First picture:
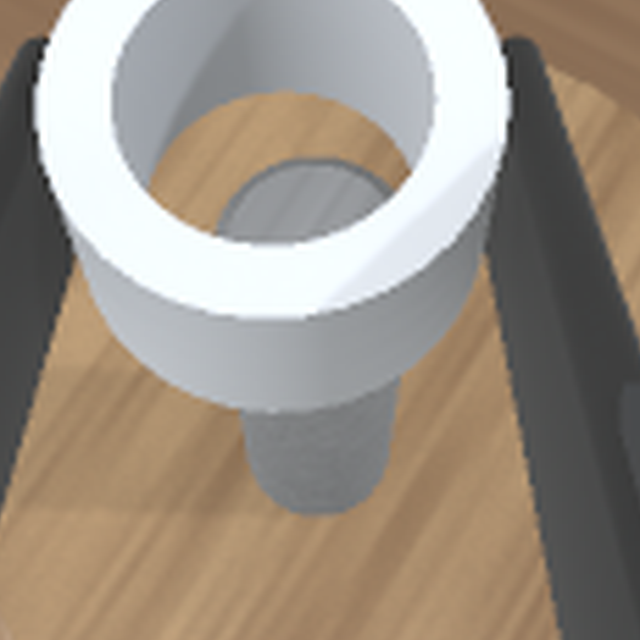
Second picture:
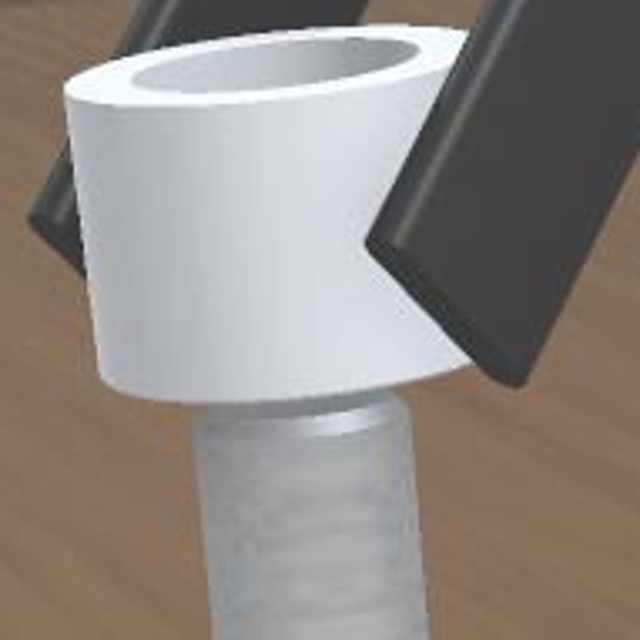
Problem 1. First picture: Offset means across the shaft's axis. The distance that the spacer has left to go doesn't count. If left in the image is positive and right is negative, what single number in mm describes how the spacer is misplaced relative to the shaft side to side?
+2.2 mm

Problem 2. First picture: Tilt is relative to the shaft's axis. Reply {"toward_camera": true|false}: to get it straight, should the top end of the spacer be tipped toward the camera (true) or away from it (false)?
{"toward_camera": true}

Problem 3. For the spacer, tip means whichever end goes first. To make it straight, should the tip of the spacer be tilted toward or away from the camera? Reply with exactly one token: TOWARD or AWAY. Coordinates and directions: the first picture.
AWAY

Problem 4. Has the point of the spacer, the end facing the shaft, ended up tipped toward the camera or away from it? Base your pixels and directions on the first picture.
Toward the camera

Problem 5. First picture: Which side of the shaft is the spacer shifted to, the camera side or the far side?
The far side, 1.1 mm.

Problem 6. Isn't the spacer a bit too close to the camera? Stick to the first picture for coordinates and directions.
No

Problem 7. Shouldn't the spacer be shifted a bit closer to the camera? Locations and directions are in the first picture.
Yes
